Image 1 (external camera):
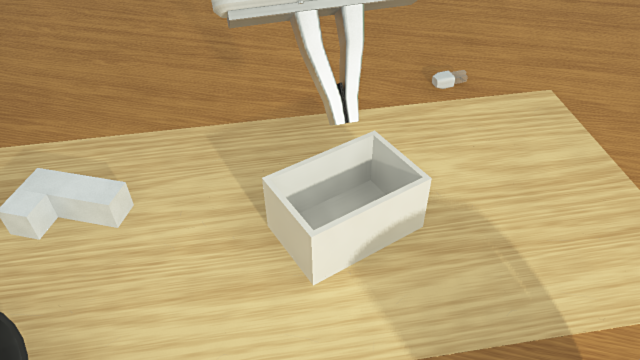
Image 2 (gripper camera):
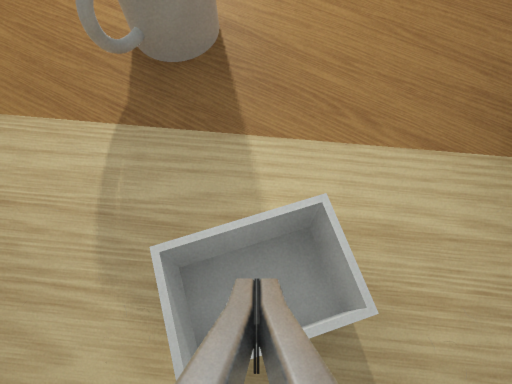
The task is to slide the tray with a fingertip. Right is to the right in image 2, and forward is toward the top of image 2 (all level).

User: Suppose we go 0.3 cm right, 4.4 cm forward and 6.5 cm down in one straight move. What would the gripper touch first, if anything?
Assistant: The tray
